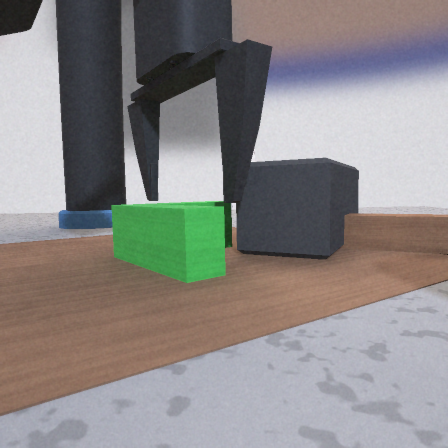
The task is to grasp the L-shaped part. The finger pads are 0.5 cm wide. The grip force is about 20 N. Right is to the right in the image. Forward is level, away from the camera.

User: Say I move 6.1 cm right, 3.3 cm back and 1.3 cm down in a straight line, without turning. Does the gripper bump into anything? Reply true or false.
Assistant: true
